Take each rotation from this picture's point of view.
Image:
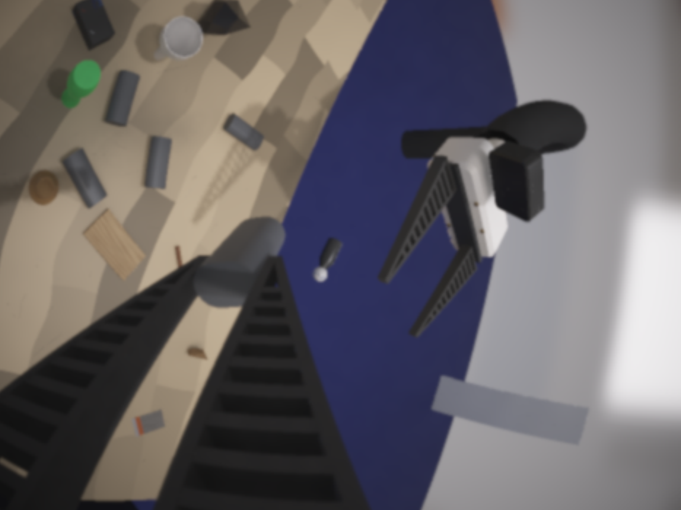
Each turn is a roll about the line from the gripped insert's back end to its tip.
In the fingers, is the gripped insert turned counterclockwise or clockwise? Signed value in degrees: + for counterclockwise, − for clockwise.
7
